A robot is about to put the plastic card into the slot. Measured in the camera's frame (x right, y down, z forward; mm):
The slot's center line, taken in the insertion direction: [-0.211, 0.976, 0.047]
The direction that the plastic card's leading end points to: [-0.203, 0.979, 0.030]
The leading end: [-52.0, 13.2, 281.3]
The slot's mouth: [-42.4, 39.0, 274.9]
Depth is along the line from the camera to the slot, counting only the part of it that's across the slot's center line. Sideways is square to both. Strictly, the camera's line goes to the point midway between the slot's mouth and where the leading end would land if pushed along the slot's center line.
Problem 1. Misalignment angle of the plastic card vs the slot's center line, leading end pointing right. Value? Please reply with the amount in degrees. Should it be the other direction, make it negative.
0
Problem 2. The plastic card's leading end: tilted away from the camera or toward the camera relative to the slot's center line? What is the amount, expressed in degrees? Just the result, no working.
toward, 1 deg
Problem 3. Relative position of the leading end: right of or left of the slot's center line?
left
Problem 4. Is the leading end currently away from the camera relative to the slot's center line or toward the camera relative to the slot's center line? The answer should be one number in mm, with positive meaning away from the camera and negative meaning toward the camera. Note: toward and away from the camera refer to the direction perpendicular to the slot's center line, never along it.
9.6
